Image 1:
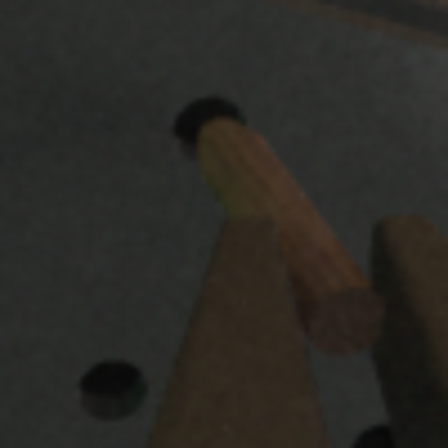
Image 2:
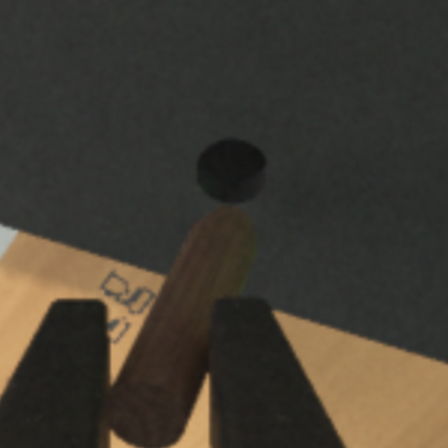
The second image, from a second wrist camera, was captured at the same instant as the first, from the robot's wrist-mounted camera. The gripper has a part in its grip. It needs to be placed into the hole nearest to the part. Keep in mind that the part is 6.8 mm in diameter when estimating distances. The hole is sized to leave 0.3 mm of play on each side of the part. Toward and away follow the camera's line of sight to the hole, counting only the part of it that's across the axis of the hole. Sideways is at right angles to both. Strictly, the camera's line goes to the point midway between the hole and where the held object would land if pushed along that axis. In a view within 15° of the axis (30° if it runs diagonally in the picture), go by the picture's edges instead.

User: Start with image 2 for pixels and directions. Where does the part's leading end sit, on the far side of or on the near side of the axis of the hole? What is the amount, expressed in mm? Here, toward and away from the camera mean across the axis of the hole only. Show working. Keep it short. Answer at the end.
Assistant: Image 2: tip at [230, 226], hole at [232, 172]
Image 1: tip at [219, 139], hole at [209, 131]
Let g be the gap along the axis, d the offset away from image 2's camera, and s the offset to the right in image 2
s ≈ 0.3 mm
In image 2 it looks 5.3 mm out along the axis: 0.5 g + 0.87 d = 5.3
In image 1 it looks 1.1 mm out along the axis: 0.45 g - 0.82 d - 0.36 s = 1.1
Solving: g = 6.7 mm, d = 2.2 mm
Final answer: 2.2 mm to the far side
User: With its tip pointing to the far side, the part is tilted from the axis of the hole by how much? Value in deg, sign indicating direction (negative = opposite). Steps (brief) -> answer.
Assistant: Tip at [230, 226]
30 mm back along its center line: [151, 400]
If it were straight, that would be at [213, 426]
The difference has a component of 15.8 px to the near side
At about 9.41 px/mm, that's 15.8 / 9.41 = 1.7 mm
Its tail end leans asin(1.7 / 30) = 3° that way, so its tip points to the far side
Final answer: 3
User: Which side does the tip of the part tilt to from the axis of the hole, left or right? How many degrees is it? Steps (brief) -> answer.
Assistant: Tip at [230, 226]
30 mm back along its center line: [151, 400]
If it were straight, that would be at [213, 426]
The difference has a component of 63.6 px left
At about 12.4 px/mm, that's 63.6 / 12.4 = 5.1 mm
Its tail end leans asin(5.1 / 30) = 10° that way, so its tip points right
Final answer: 10° right
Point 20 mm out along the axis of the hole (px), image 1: [245, 223]
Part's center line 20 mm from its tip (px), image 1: [294, 246]
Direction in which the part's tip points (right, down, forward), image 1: [-0.25, -0.43, 0.87]
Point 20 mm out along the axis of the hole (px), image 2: [221, 285]
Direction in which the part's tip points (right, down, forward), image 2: [0.26, -0.56, 0.78]
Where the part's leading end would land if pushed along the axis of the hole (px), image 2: [233, 191]
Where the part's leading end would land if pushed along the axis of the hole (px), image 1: [208, 110]
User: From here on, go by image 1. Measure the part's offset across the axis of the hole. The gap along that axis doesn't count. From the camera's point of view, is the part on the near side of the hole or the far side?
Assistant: The near side.
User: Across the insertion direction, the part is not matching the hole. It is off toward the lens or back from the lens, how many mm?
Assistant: Toward the lens, 2.2 mm.
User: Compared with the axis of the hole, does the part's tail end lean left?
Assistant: No
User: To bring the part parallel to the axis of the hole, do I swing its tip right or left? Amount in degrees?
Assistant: 8° right
